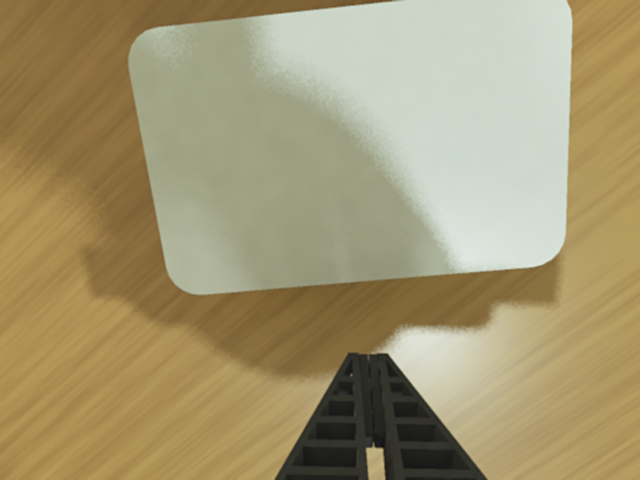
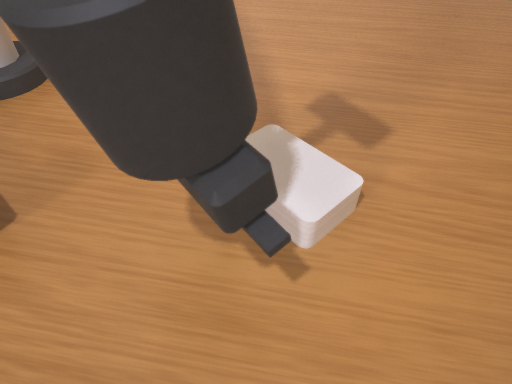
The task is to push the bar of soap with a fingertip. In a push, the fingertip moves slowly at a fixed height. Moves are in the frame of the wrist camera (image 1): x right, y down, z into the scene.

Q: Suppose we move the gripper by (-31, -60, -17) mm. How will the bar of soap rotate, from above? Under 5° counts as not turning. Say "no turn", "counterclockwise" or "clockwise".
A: clockwise

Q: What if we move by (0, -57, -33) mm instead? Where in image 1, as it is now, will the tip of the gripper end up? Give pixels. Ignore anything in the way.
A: (383, 99)

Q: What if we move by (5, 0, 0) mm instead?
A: (388, 359)

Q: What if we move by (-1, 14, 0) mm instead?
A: (363, 416)
